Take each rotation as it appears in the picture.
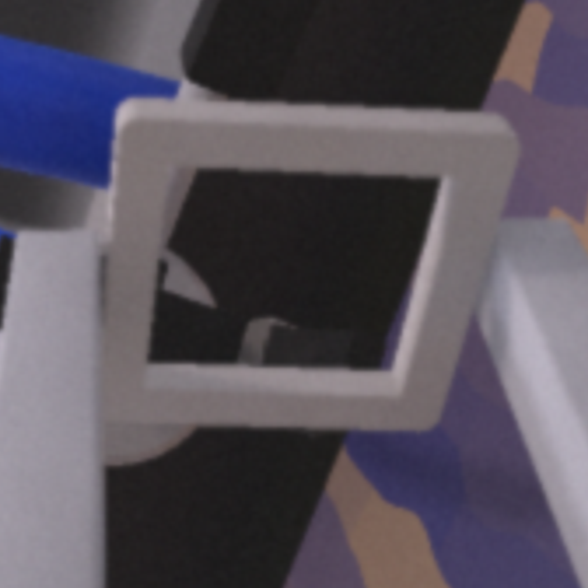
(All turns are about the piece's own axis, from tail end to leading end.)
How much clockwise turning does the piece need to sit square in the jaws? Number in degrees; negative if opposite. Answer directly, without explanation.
-5
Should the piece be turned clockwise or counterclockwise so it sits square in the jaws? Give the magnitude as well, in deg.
counterclockwise, 5°
